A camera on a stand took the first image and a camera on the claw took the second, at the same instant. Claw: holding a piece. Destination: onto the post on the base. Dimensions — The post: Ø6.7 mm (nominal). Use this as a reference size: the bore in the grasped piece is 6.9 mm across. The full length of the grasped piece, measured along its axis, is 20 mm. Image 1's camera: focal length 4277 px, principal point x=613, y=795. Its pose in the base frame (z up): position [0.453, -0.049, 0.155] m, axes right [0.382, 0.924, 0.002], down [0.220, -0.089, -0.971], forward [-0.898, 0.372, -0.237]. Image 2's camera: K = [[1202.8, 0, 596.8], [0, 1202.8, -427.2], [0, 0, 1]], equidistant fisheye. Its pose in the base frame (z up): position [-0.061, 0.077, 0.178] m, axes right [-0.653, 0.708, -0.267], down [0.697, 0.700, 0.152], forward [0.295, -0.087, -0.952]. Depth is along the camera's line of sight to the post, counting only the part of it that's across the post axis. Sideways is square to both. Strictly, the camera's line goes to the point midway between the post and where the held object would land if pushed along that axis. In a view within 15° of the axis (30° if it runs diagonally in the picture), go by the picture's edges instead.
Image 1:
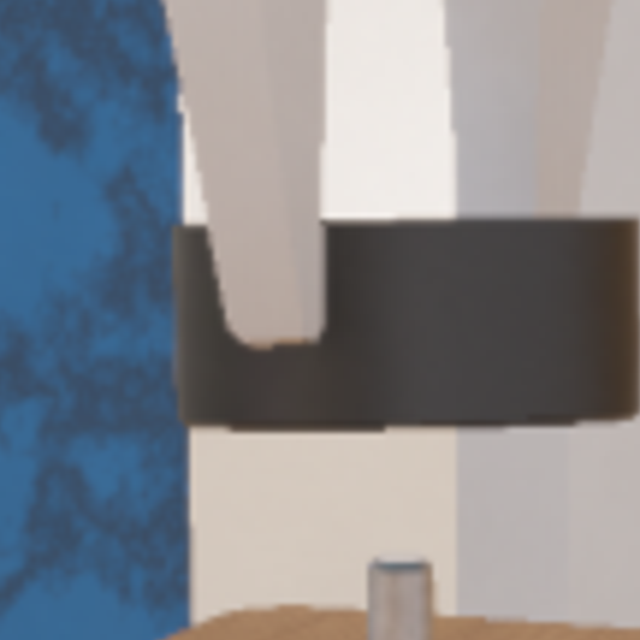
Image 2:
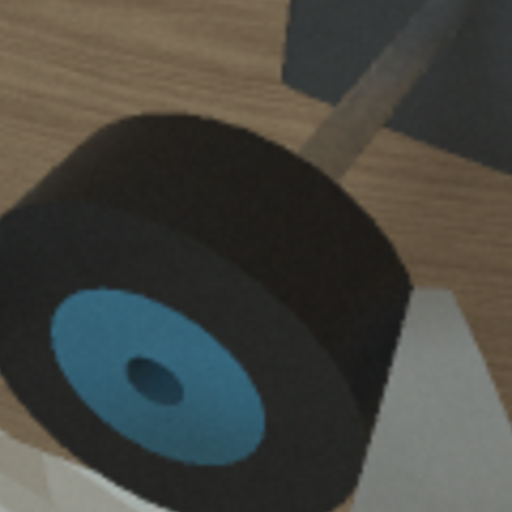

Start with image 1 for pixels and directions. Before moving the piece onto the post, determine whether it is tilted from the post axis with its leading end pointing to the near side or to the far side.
Near side
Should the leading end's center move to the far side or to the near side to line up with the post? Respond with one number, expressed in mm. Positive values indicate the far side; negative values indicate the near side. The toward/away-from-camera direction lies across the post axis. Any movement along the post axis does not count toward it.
0.7
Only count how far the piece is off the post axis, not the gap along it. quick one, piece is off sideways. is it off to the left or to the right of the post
to the right
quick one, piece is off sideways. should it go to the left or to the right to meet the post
to the left
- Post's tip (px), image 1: x=400, y=558
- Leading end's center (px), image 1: x=410, y=423
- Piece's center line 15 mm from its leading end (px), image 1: x=407, y=270
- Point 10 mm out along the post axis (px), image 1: x=399, y=459
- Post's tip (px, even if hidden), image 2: x=286, y=204
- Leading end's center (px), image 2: x=232, y=277
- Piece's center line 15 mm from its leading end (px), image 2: x=174, y=354
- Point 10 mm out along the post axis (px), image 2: x=246, y=251
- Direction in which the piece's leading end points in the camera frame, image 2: [0.17, -0.09, 0.98]
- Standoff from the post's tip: 13.7 mm
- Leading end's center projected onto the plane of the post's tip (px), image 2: x=287, y=212
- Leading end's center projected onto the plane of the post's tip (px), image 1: x=412, y=559
